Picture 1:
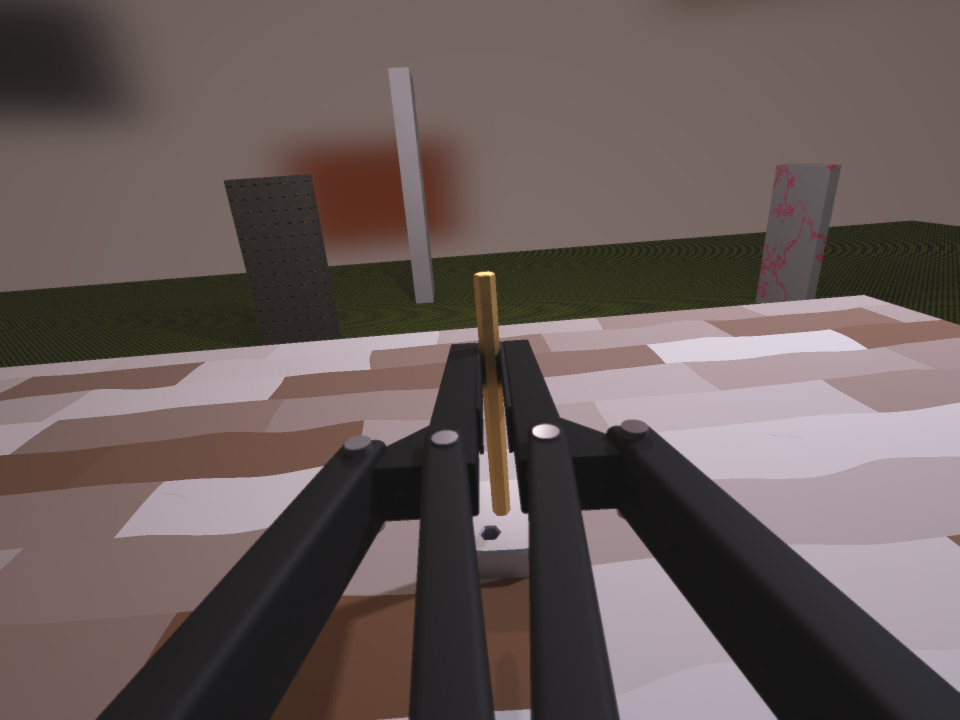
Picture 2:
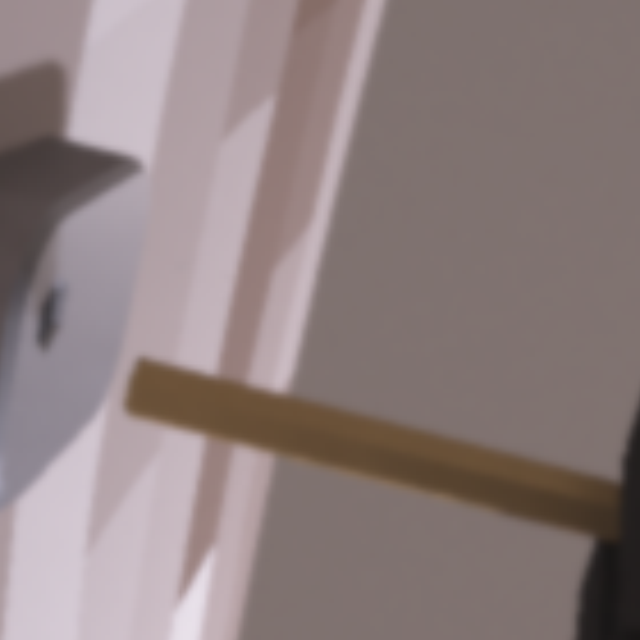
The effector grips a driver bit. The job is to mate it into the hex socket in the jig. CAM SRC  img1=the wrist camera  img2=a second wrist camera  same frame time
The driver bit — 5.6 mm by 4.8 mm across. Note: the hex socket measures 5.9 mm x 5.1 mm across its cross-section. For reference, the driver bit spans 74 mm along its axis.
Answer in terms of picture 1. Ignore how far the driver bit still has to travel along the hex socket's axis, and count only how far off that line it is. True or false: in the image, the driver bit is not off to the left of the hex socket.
True
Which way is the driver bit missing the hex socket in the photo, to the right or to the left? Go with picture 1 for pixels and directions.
It's missing it to the right.
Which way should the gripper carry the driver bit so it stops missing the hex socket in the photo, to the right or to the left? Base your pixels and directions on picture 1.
It should carry it to the left.
